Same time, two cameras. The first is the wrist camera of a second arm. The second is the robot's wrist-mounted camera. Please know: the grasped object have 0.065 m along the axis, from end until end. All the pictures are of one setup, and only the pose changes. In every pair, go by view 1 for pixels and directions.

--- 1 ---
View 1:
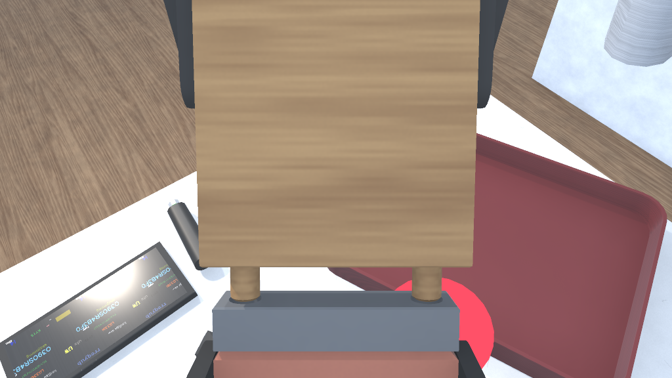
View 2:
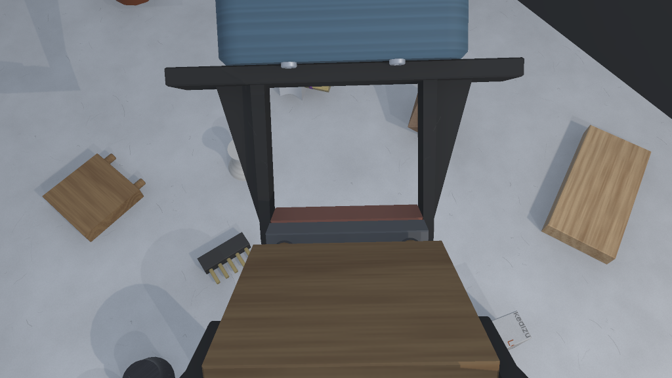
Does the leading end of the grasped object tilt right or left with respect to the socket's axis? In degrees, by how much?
0 degrees

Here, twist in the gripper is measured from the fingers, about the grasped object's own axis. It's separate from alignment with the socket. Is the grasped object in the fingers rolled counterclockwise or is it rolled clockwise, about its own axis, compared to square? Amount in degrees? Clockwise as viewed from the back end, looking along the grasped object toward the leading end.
0 degrees

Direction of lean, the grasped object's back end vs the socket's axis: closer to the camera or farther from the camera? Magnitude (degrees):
0 degrees
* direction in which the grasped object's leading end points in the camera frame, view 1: [0.00, 1.00, 0.10]

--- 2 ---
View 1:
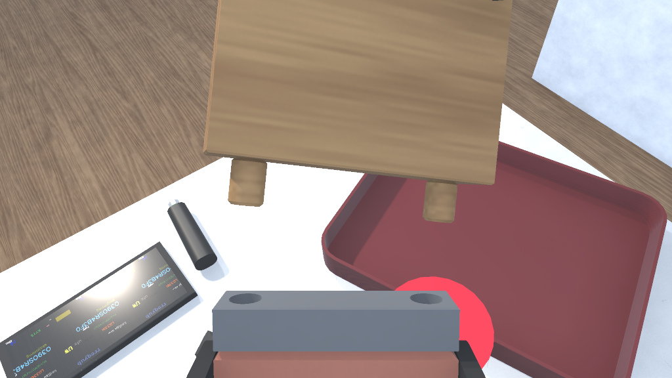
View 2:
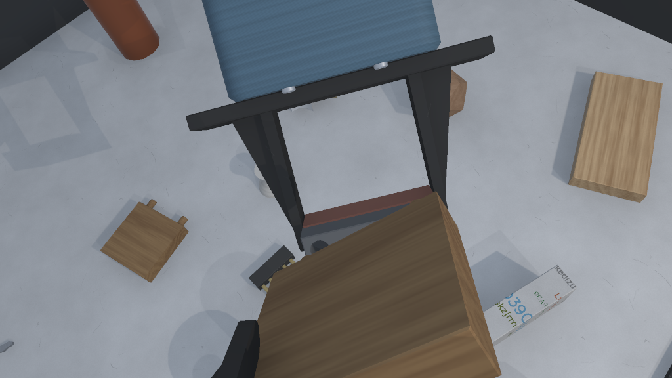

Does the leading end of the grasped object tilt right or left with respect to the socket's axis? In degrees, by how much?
6 degrees left

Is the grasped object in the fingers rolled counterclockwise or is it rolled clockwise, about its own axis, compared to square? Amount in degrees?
31 degrees counterclockwise

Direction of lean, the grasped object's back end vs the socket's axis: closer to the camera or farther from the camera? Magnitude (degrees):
6 degrees farther
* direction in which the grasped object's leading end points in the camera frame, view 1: [-0.10, 1.00, 0.00]

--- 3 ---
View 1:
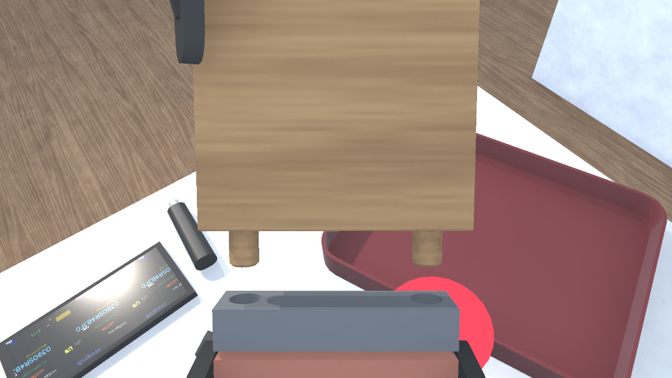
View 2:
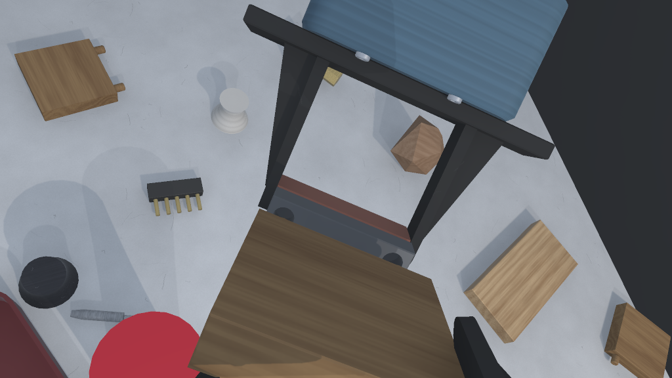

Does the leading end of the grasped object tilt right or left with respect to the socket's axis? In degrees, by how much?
0 degrees

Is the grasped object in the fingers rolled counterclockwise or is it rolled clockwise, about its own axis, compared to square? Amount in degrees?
25 degrees clockwise

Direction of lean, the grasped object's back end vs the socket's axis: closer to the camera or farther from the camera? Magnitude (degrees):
0 degrees
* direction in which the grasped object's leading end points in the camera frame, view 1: [0.00, 1.00, 0.10]

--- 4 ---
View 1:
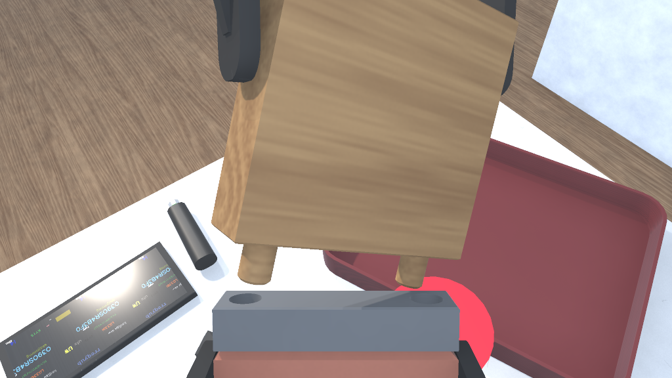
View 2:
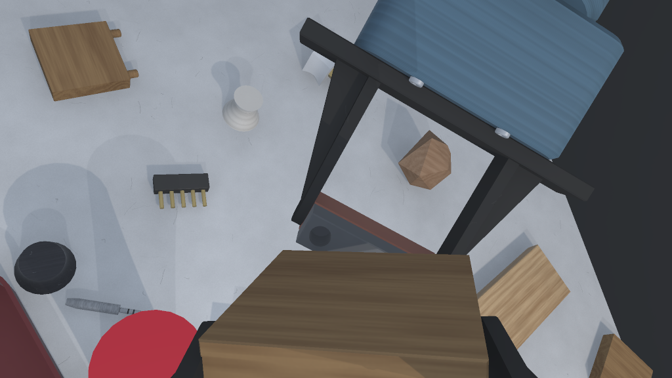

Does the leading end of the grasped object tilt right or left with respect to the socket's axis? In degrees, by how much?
12 degrees left

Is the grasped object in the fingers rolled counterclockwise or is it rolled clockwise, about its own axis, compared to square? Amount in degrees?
1 degree counterclockwise

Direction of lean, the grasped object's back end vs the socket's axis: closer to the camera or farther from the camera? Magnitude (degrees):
1 degree farther
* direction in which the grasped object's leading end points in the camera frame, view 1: [-0.21, 0.97, 0.09]
